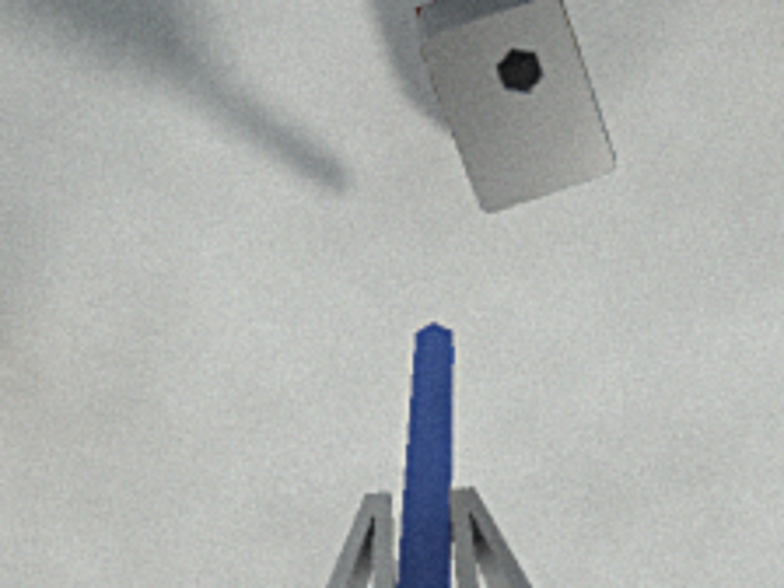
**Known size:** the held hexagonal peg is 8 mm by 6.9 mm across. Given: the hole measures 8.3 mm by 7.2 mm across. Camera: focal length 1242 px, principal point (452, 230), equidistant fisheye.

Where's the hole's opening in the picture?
(519, 71)

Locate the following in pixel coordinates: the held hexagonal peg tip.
(434, 341)

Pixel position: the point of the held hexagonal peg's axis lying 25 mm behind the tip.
(431, 411)

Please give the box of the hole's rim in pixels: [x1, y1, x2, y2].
[497, 50, 542, 92]

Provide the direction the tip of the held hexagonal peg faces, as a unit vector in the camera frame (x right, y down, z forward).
[0.01, -0.38, 0.93]

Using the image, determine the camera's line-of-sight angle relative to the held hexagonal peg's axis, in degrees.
27

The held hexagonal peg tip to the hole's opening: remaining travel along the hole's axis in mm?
Unclear from nearly end-on: about 0 to 14 mm. A look from the side would settle it.

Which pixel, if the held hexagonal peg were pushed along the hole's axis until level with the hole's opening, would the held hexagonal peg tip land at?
(433, 319)

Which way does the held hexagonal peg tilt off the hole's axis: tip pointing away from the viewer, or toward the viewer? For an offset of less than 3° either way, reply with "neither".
neither

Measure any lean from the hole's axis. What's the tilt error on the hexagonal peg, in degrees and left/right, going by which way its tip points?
2° right

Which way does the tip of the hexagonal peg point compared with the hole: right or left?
Right

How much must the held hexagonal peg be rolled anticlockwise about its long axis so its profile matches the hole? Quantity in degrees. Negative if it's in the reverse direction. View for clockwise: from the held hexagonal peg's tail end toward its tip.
+18

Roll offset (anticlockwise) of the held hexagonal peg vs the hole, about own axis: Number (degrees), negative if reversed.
-18

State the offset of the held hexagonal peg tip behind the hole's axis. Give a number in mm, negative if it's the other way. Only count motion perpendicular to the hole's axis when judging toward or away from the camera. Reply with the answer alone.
+45.2

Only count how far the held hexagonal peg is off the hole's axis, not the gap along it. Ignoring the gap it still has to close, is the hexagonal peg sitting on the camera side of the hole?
No
